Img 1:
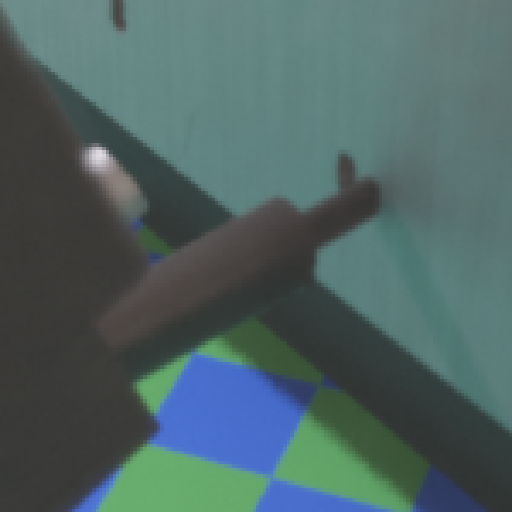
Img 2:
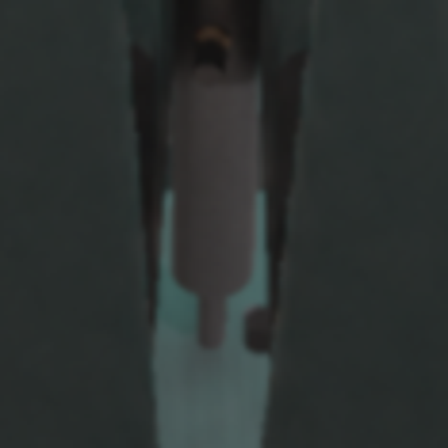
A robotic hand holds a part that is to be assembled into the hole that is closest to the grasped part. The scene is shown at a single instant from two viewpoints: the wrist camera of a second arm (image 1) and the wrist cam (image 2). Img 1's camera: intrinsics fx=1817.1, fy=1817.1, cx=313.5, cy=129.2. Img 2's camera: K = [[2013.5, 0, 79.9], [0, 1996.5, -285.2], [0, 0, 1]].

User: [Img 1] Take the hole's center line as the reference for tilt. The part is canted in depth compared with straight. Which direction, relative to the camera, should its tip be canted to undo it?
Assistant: Away from the camera

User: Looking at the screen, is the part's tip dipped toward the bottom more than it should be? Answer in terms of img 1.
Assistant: No

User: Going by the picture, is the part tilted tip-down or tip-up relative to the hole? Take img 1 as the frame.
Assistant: tip-up

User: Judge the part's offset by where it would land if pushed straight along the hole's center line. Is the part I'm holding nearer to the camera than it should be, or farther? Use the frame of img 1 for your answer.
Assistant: It's nearer than it should be.

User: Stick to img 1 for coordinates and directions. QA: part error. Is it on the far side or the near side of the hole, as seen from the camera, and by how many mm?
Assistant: Near side, 3 mm

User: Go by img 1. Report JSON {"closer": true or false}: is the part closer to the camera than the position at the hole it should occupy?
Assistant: {"closer": true}

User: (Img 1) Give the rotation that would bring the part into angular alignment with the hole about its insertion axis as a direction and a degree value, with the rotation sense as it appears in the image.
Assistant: anticlockwise 8 deg

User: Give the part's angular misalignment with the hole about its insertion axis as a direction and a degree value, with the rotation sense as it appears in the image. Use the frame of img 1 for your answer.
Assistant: clockwise 8 deg

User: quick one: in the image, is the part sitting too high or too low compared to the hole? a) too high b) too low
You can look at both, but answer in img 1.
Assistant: b

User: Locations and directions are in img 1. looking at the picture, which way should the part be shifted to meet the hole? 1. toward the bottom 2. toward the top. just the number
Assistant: 2
